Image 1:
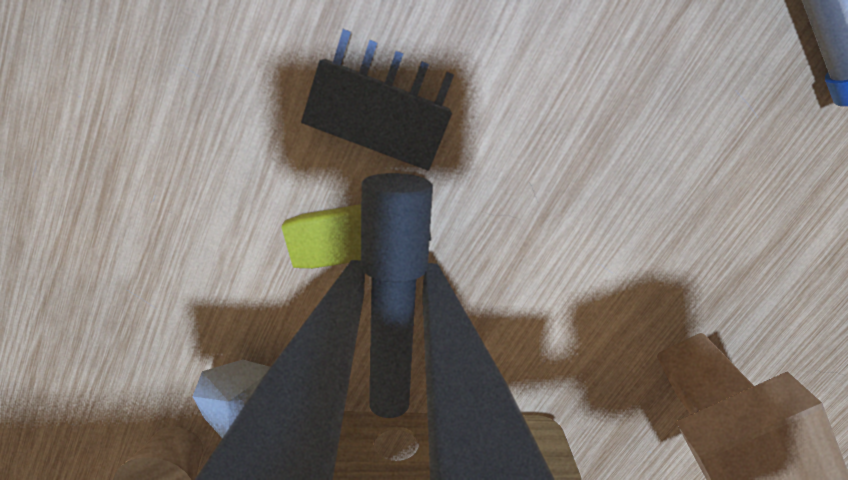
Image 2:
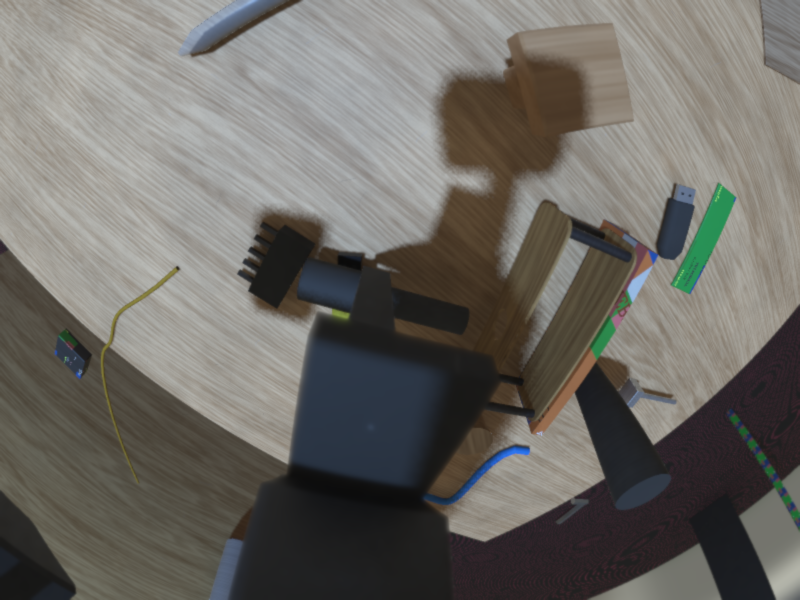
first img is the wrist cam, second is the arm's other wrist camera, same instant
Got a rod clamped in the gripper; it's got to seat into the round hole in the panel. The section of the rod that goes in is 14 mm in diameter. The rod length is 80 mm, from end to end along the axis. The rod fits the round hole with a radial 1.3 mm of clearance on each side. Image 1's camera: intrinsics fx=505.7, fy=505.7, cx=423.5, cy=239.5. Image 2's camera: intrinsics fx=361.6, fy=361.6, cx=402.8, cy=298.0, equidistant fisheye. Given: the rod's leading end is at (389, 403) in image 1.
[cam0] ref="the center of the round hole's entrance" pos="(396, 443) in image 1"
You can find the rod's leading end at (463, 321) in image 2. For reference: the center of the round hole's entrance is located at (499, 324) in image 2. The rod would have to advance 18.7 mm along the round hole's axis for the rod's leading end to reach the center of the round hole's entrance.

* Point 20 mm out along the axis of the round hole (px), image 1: (398, 399)
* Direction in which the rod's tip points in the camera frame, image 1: [-0.06, 0.92, 0.39]
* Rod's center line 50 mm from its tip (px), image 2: (364, 294)
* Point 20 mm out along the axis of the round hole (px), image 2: (463, 314)
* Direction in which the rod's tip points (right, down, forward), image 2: [0.96, 0.26, 0.14]
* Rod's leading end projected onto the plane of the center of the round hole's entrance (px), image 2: (497, 330)
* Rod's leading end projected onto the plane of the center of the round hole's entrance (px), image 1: (388, 445)
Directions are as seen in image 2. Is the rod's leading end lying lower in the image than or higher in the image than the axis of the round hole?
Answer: Lower
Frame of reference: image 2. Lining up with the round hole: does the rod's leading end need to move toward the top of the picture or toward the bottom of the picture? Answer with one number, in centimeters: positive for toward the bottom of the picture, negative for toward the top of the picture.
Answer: -0.3
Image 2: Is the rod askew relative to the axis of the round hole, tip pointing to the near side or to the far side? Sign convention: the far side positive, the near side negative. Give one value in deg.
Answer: 1
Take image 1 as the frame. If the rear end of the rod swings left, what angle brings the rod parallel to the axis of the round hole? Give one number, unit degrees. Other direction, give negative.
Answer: 0
